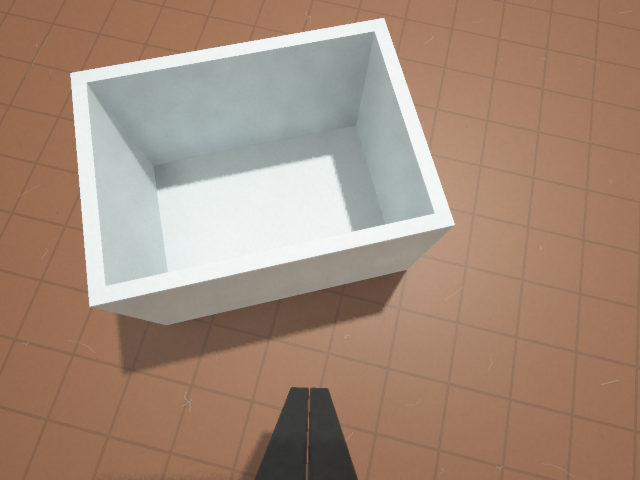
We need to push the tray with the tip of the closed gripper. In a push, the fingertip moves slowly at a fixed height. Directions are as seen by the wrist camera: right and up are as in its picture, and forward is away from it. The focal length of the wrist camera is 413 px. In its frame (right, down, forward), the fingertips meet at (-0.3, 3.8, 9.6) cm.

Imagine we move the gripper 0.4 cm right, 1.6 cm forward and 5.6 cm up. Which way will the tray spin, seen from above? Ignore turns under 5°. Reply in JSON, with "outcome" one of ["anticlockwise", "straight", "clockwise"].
{"outcome": "anticlockwise"}

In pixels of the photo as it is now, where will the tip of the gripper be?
(325, 172)

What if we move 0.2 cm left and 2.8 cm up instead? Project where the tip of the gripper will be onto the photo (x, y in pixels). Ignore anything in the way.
(302, 281)

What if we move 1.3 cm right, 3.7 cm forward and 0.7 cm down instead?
(353, 379)
